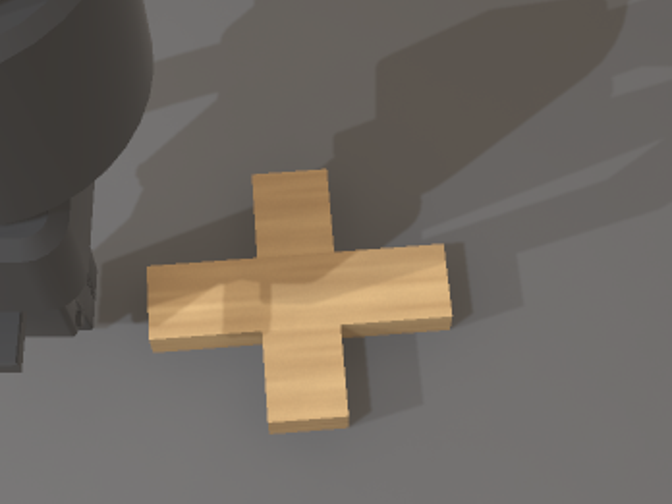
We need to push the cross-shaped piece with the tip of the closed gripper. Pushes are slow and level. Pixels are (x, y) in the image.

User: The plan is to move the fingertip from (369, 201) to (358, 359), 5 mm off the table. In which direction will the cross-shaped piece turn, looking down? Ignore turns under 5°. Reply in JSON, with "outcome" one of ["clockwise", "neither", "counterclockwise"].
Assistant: {"outcome": "clockwise"}

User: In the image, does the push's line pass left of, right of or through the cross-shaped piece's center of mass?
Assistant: Right of it

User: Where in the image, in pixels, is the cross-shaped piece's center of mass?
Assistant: (298, 298)

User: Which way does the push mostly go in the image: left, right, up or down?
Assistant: down
